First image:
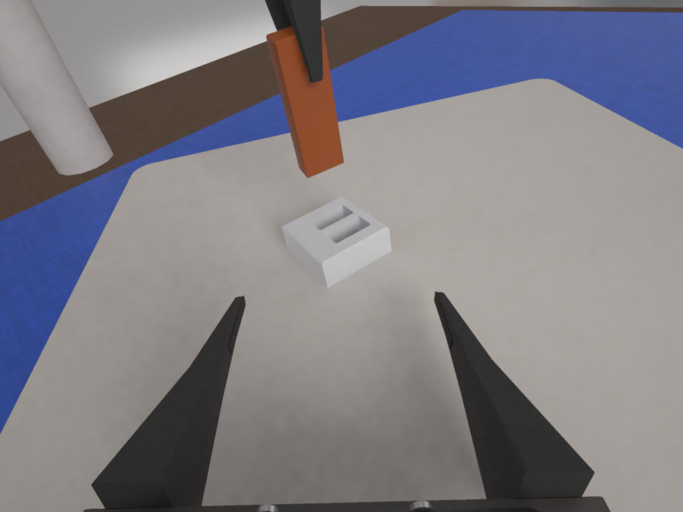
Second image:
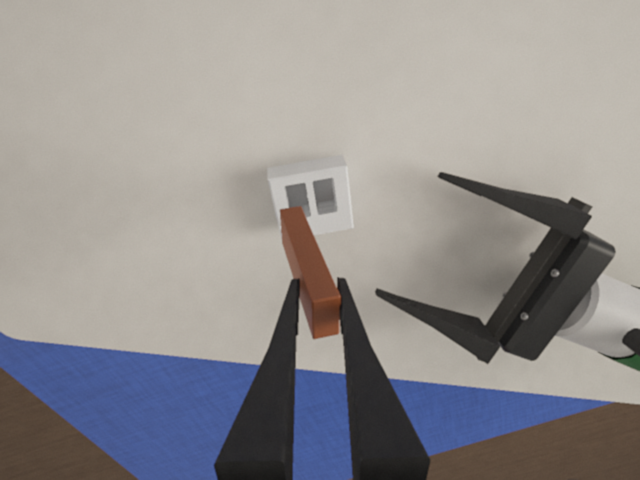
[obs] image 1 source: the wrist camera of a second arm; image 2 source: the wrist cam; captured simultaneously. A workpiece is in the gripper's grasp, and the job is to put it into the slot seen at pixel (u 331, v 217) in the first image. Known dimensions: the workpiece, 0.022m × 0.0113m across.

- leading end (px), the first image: [321, 166]
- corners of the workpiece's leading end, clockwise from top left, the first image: [300, 168], [334, 154], [342, 163], [308, 178]
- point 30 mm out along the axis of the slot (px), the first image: [321, 170]
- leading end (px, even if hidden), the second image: [291, 224]
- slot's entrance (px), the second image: [298, 201]
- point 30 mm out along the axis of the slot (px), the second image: [302, 229]
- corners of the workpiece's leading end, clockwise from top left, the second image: [280, 209], [299, 206], [301, 239], [283, 242]
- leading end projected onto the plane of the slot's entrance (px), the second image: [288, 198]
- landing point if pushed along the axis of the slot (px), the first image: [331, 210]

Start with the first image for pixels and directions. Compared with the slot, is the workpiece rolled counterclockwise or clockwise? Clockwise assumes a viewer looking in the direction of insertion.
clockwise

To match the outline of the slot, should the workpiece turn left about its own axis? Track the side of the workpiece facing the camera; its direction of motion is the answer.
no

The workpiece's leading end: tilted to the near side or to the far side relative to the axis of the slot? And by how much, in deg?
far side, 8°

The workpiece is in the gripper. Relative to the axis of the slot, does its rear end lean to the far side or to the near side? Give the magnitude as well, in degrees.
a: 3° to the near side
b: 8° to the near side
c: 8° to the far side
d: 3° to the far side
b

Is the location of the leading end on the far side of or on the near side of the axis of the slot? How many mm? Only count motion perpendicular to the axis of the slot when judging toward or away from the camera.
far side, 6.2 mm

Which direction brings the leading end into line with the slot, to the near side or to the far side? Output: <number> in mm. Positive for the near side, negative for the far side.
6.2

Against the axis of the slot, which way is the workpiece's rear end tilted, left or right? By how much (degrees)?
0°

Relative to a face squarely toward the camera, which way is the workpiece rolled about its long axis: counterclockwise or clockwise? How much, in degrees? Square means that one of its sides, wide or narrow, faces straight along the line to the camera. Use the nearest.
counterclockwise, 19°
